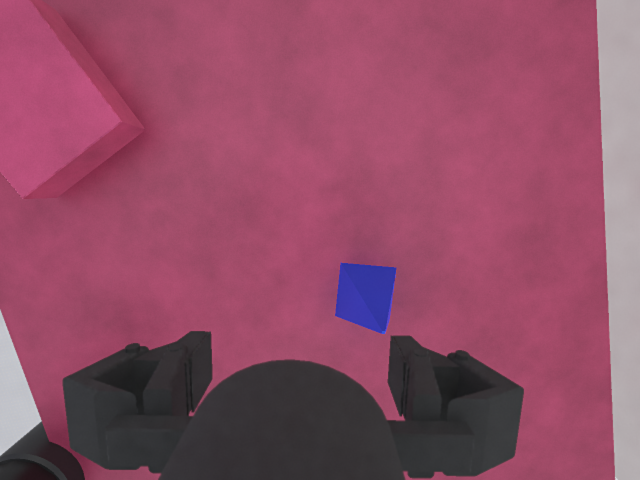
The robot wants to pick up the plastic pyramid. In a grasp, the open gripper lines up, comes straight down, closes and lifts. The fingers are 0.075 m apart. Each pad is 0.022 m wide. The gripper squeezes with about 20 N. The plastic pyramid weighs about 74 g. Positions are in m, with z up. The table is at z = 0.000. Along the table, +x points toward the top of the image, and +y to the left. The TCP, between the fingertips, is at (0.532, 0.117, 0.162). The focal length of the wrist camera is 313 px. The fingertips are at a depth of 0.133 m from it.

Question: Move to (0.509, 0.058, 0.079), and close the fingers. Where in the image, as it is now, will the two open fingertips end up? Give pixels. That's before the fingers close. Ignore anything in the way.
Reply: (338, 322) and (445, 324)

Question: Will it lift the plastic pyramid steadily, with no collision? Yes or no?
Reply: Yes

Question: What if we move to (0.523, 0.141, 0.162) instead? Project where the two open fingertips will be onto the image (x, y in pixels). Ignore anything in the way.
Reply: (156, 375) and (331, 378)

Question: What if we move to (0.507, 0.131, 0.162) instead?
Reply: (182, 407) and (354, 410)

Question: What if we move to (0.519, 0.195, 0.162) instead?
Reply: (30, 383) and (205, 387)

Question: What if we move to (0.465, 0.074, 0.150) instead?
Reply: (313, 467) and (464, 470)
